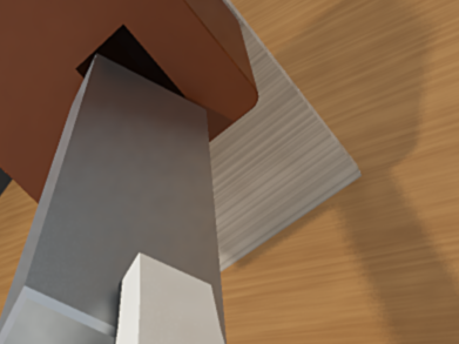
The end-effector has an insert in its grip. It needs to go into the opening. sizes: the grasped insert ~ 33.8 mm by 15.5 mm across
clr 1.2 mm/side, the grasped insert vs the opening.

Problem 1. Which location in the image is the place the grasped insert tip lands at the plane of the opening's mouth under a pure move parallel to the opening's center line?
(139, 101)
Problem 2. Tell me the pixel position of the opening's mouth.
(141, 95)
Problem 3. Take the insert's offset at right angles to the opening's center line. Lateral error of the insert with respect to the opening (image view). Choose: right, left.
Left
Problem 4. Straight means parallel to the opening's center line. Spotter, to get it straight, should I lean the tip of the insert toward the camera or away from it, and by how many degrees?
Toward the camera, 3°
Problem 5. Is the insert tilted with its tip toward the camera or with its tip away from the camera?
It's tilted 3° with its tip away from the camera.
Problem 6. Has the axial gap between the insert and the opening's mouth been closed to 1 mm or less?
no
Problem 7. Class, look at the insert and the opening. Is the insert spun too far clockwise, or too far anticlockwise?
anticlockwise
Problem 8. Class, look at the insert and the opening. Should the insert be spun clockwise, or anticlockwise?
clockwise
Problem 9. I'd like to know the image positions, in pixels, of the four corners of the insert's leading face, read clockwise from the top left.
(98, 57), (200, 110), (176, 151), (77, 101)
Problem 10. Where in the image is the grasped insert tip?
(138, 106)
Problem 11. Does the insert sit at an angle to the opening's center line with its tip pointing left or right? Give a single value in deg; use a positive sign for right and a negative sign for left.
+1
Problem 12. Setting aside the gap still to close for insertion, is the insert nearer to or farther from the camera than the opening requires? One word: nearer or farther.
farther
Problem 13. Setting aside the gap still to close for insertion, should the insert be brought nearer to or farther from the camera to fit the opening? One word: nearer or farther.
nearer
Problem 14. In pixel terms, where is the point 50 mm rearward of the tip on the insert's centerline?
(130, 175)
